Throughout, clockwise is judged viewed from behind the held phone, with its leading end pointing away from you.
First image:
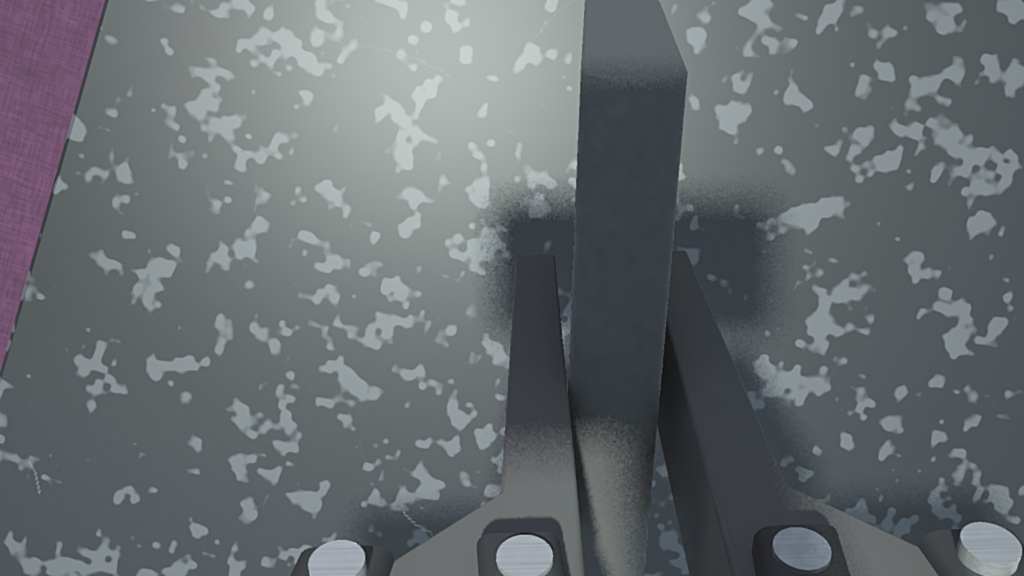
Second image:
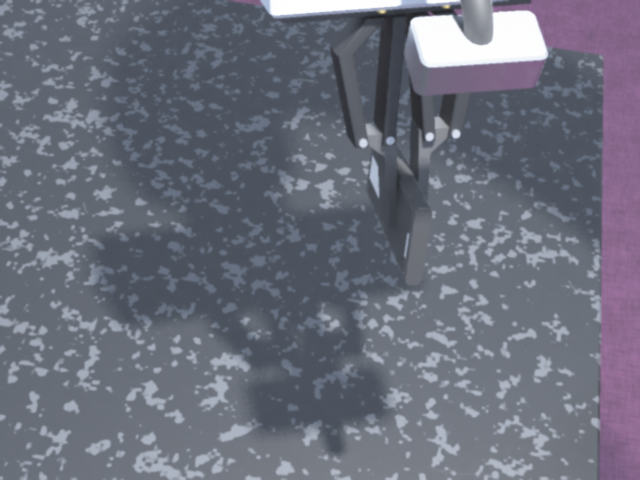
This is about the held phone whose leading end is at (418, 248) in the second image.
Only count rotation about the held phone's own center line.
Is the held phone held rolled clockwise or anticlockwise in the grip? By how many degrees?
anticlockwise, 5 degrees
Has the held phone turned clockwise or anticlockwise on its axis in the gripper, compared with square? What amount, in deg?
anticlockwise, 5 degrees
